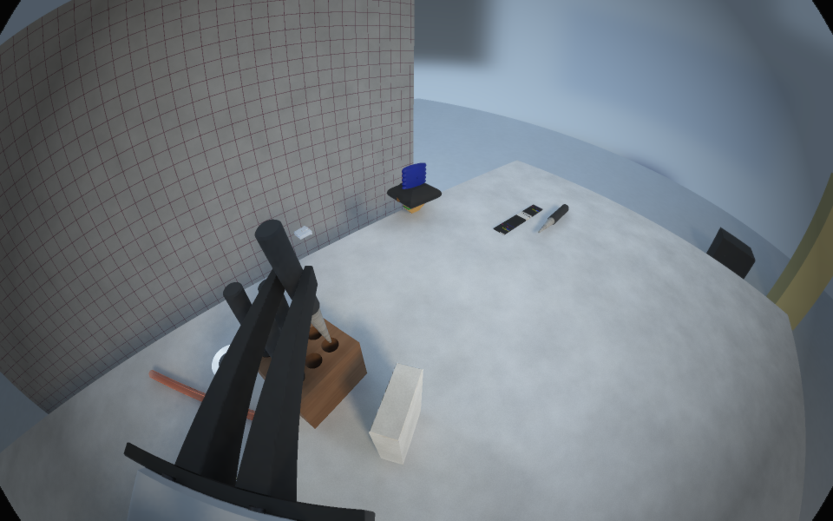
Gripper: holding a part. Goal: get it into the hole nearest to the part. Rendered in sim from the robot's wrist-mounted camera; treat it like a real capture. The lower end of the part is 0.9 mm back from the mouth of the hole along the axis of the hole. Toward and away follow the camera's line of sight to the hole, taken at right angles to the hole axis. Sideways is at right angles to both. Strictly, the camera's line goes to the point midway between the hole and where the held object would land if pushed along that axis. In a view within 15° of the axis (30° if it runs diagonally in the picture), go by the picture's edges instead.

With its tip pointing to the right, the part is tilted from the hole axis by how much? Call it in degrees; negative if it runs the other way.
6
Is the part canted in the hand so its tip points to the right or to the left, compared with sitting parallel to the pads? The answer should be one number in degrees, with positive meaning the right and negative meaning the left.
3
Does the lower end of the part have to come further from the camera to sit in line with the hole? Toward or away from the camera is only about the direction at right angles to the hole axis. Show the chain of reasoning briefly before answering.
Tip at x=330, y=341, hole at x=330, y=344
Gap along the axis ≈ 0.9 mm
Pushed straight in, it lands at x=330, y=342
Its miss has a component of 2.4 px further from the camera
Scale that way ≈ 1.14 px/mm
Offset = 2.4 / 1.14 = 2.1 mm
So: no
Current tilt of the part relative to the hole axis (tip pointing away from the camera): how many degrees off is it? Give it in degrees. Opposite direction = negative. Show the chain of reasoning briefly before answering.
Tip at x=330, y=341
50 mm back along its center line: x=306, y=302
If it were straight, that would be at x=313, y=292
The difference has a component of 6.9 px nearer to the camera
At about 1.21 px/mm, that's 6.9 / 1.21 = 5.7 mm
Its tail end leans asin(5.7 / 50) = 7° that way, so its tip points further from the camera
So: 7
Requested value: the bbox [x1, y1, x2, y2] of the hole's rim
[321, 337, 338, 352]
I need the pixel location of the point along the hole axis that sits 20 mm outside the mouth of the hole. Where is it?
x=323, y=327
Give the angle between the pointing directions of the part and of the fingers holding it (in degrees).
81
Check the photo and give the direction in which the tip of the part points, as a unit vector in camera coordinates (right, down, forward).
[0.03, 0.66, 0.75]
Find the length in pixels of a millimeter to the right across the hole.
1.4
